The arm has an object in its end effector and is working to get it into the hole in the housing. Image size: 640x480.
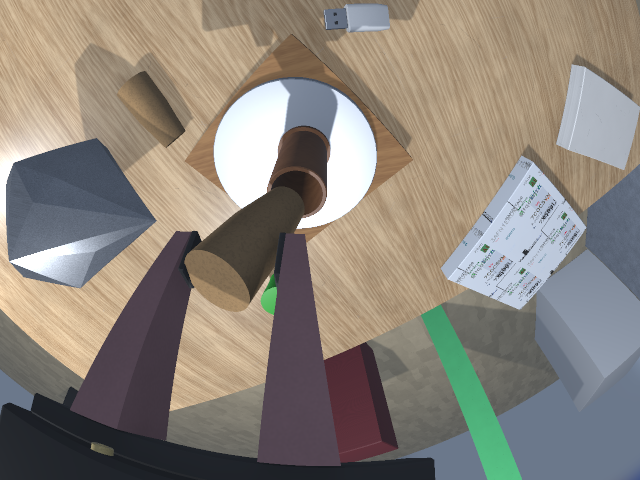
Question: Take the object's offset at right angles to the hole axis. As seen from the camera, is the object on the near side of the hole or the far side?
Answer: near
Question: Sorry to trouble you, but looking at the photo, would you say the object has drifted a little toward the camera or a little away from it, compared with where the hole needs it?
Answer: toward
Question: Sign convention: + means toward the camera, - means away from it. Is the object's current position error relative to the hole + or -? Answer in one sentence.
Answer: The error is +.
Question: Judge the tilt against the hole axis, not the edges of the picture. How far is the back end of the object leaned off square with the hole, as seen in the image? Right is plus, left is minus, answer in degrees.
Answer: -19°
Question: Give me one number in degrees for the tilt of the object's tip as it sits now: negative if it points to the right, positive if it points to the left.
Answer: -19°
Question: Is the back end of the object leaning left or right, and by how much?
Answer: Left, 19°
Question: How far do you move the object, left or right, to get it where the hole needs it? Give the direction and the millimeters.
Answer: 3 mm right
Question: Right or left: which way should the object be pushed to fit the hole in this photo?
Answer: It should be pushed to the right.
